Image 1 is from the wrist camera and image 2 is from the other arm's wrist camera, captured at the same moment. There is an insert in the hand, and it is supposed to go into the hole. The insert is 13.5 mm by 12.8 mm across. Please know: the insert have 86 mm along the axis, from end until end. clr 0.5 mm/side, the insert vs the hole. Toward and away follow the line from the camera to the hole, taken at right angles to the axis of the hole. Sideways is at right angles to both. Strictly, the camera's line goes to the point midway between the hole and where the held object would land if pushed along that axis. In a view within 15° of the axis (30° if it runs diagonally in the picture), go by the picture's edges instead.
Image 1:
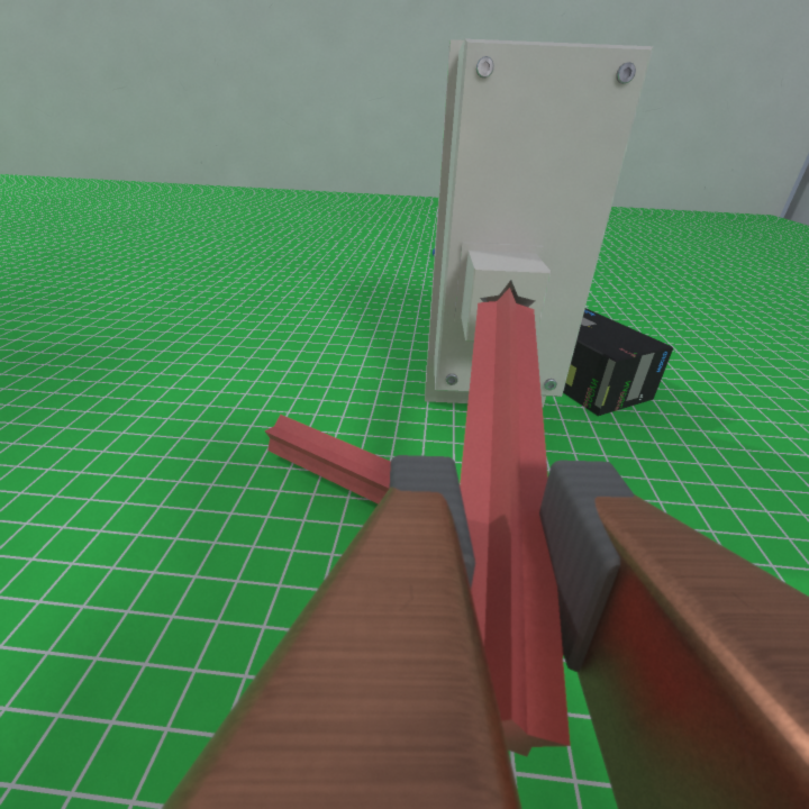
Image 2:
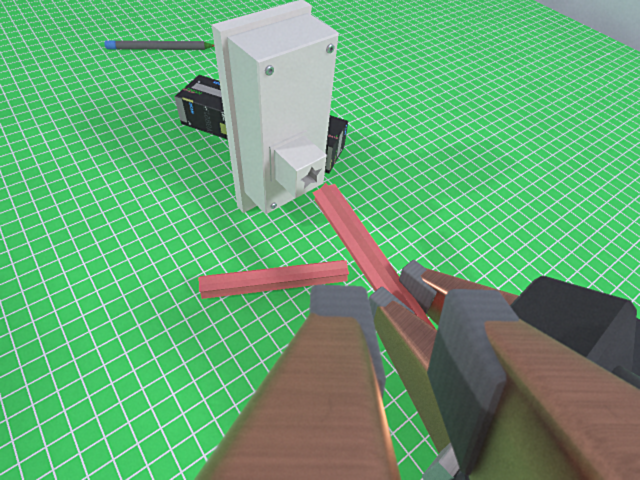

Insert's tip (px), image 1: (504, 313)
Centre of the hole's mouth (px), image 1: (506, 308)
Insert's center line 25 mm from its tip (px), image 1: (503, 377)
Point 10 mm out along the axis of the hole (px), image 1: (512, 321)
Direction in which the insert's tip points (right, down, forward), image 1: [0.17, -0.66, 0.73]
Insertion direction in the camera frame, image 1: [0.04, -0.53, 0.84]
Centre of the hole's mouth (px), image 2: (310, 177)
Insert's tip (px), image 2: (323, 190)
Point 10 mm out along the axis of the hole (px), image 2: (322, 188)
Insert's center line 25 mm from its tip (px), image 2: (349, 229)
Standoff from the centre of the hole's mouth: 13.4 mm
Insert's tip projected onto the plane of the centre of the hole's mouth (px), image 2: (306, 175)
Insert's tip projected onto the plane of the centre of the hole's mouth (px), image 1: (496, 295)
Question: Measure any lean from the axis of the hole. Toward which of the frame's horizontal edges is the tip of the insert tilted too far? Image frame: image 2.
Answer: Toward the top edge
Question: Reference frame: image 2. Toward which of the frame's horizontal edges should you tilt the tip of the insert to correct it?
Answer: Toward the bottom edge
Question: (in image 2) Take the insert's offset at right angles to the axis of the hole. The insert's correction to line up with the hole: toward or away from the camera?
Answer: Away
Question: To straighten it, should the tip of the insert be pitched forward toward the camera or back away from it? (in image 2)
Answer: The tip should be pitched back away from the camera.
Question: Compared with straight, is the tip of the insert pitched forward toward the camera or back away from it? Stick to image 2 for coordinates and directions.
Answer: The tip is pitched forward toward the camera.
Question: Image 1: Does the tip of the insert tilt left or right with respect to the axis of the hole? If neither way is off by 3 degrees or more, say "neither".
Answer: Right
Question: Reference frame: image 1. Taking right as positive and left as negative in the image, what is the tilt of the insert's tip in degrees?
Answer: 11.2°
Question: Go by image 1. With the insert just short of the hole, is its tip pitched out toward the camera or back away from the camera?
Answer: Out toward the camera
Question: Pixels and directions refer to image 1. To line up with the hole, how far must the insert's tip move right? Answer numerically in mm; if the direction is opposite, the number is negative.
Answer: 1.1
